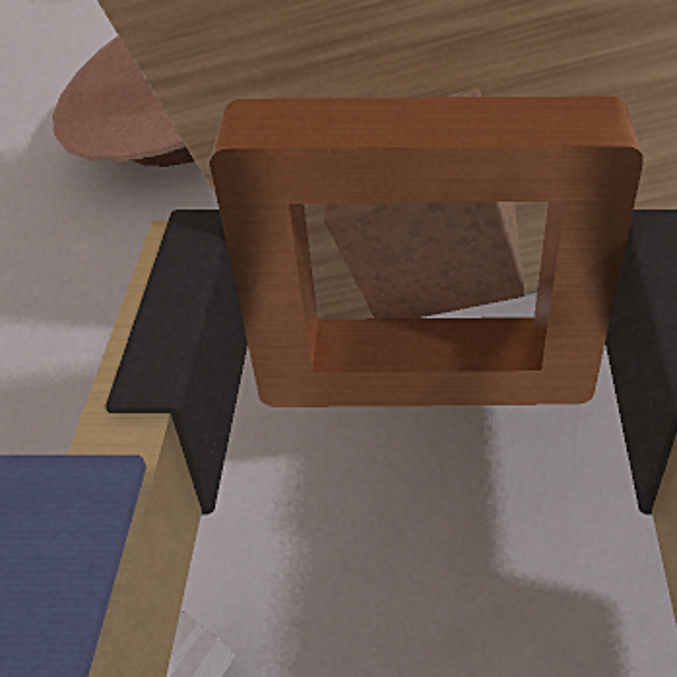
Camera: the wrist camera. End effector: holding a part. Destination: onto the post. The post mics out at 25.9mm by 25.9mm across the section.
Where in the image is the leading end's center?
[426, 241]
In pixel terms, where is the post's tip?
[428, 260]
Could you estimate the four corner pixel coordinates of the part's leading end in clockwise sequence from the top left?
[221, 97], [630, 94], [582, 351], [269, 353]
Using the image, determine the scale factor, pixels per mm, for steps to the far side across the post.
4.4
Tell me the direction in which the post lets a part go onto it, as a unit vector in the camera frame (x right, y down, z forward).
[0.00, -0.64, 0.77]
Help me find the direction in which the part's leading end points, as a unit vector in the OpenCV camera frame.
[-0.01, -0.65, 0.76]
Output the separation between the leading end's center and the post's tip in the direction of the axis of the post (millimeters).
2.1
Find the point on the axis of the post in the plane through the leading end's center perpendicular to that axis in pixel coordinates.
[428, 269]
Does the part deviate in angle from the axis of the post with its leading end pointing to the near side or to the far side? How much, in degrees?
1 deg to the near side
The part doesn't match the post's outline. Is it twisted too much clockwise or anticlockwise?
clockwise
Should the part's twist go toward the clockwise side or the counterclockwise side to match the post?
counterclockwise
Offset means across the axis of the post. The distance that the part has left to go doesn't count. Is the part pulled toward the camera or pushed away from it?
pulled
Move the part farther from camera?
Yes
